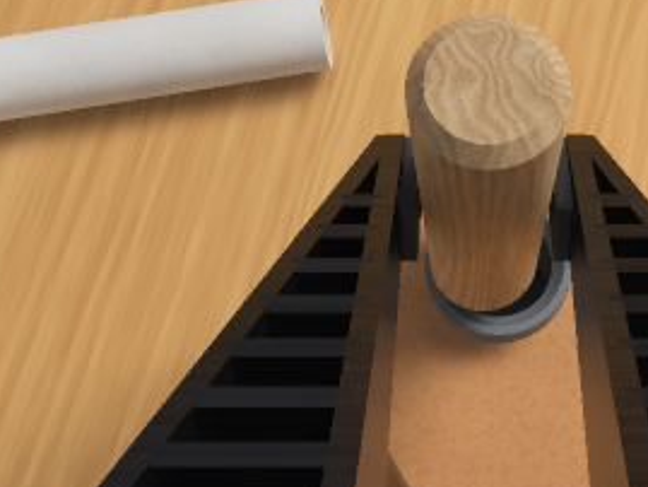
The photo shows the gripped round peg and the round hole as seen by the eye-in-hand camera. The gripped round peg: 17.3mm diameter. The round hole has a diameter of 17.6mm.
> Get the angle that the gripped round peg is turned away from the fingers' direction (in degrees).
49°
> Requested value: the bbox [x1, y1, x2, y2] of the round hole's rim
[445, 210, 552, 314]
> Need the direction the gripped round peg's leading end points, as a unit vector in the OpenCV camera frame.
[0.00, 0.28, 0.96]
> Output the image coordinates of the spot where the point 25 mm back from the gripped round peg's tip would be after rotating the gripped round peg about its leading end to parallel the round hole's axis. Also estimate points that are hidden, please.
[480, 220]
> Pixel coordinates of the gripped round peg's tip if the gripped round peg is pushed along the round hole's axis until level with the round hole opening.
[483, 261]
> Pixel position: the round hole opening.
[498, 261]
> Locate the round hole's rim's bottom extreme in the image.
[498, 314]
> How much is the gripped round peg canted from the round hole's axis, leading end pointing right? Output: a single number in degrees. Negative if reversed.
-1
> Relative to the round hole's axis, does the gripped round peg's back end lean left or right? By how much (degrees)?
Right, 1°
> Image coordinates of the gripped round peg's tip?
[483, 261]
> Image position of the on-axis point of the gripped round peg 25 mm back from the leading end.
[484, 221]
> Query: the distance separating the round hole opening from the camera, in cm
19.9 cm
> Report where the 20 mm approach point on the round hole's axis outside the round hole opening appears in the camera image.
[497, 230]
